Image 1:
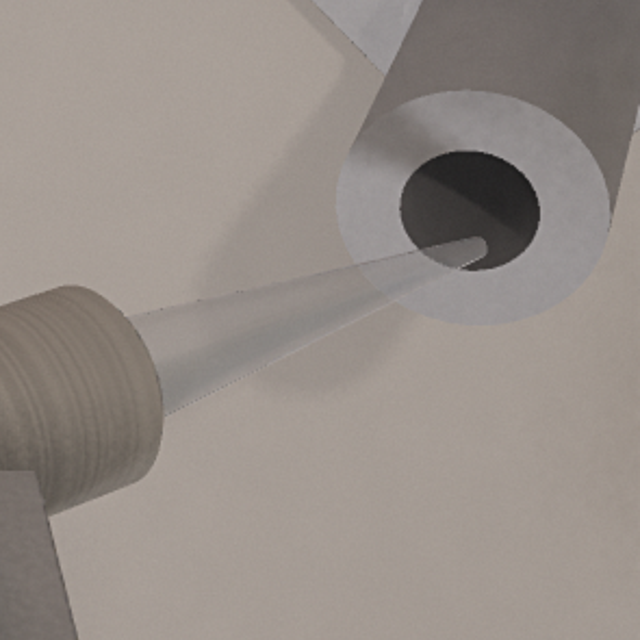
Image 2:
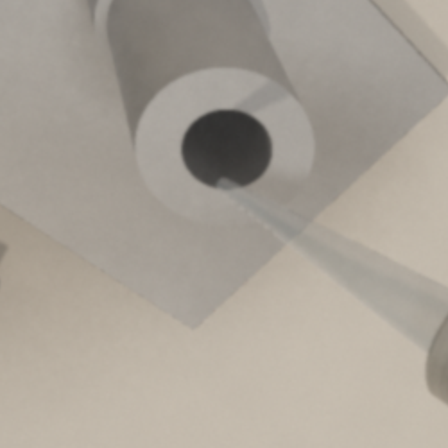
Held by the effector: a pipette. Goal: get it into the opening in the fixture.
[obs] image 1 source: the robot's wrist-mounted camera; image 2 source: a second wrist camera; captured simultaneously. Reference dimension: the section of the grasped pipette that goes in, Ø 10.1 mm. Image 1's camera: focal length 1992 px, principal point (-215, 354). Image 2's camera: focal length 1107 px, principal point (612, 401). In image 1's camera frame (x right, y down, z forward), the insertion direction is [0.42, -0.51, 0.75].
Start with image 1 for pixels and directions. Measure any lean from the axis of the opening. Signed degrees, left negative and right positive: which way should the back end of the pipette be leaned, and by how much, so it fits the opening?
+33°
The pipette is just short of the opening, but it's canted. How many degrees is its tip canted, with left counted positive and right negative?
-33°
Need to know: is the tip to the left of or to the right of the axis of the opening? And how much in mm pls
2.0 mm right
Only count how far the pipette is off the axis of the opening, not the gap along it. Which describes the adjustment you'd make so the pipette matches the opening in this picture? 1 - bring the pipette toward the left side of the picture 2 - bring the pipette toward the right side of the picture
1
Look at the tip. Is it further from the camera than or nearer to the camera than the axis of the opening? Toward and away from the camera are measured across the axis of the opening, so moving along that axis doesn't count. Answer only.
nearer
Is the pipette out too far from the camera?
No
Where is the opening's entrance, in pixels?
(468, 211)
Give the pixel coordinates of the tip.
(479, 246)
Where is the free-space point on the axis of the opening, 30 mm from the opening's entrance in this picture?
(413, 365)
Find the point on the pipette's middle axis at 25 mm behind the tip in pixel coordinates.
(285, 316)
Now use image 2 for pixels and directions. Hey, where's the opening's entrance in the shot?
(227, 150)
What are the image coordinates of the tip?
(221, 184)
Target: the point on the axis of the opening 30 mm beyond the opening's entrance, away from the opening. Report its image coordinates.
(264, 251)
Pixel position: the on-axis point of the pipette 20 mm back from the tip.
(321, 247)
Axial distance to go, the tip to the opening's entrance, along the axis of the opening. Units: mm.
8.8 mm
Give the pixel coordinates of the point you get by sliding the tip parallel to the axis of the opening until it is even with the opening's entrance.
(212, 156)
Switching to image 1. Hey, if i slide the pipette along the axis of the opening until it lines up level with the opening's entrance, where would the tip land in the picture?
(493, 205)
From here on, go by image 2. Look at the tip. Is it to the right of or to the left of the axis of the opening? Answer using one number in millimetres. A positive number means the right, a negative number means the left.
-2.4
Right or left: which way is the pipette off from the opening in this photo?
It's off to the left.
